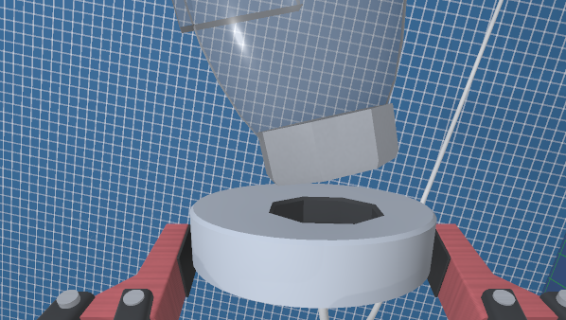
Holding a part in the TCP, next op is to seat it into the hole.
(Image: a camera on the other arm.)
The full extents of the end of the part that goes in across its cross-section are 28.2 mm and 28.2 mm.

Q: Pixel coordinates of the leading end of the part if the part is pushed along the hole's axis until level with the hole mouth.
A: (327, 228)

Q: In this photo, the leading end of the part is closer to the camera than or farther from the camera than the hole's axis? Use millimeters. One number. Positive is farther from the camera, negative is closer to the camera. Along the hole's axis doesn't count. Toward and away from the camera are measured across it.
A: -20.4

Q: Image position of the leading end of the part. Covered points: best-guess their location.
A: (330, 169)

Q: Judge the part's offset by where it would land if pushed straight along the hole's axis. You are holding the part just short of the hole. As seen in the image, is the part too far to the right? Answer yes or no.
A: Yes

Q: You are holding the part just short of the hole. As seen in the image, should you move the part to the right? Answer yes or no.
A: No

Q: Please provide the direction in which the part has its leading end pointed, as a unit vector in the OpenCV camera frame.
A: [0.21, 0.94, 0.27]

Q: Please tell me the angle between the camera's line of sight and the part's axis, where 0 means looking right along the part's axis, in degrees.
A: 82

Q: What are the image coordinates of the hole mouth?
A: (325, 208)

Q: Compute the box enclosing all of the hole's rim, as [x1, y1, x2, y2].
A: [273, 197, 379, 222]

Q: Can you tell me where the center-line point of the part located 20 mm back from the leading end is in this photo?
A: (314, 77)

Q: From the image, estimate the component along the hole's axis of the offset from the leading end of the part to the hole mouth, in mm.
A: 14.3

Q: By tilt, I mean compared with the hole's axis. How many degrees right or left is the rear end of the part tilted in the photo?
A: 13° left.

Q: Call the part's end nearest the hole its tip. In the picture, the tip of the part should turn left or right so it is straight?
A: left
